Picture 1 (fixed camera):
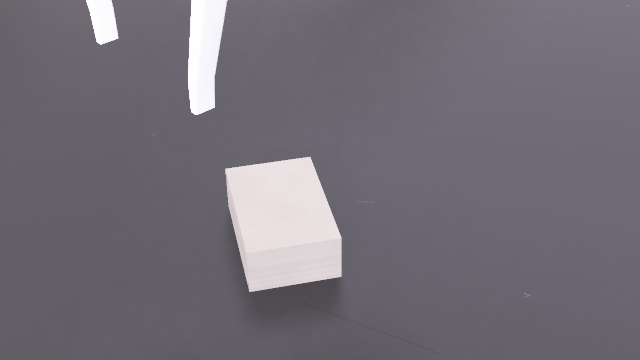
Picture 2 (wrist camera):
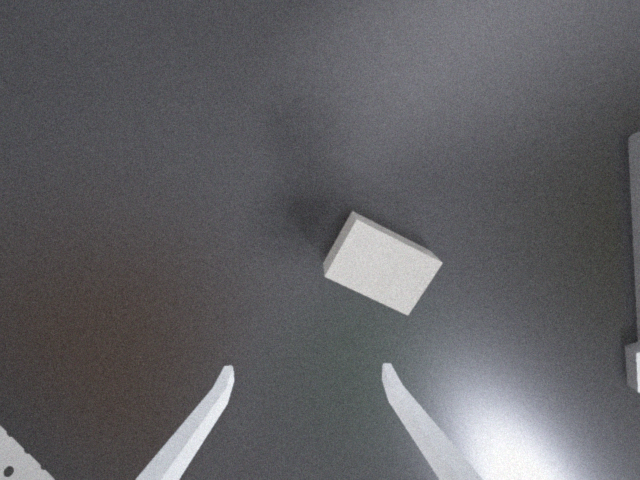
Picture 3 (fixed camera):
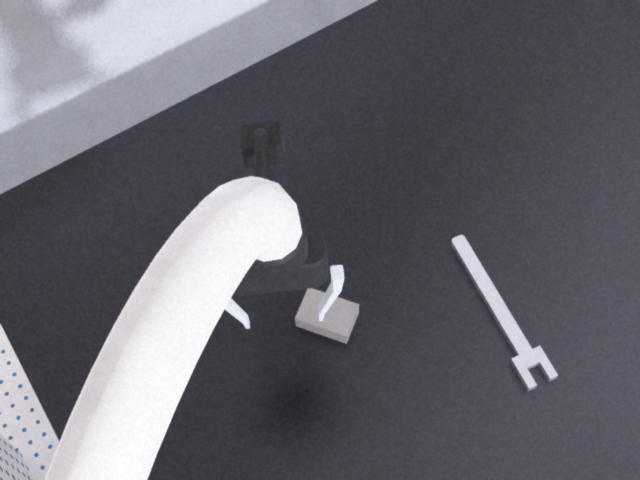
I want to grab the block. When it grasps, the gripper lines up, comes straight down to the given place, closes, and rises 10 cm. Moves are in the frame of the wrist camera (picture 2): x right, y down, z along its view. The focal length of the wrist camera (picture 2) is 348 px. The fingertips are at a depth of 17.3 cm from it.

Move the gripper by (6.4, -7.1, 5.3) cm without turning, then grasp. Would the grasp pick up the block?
No.
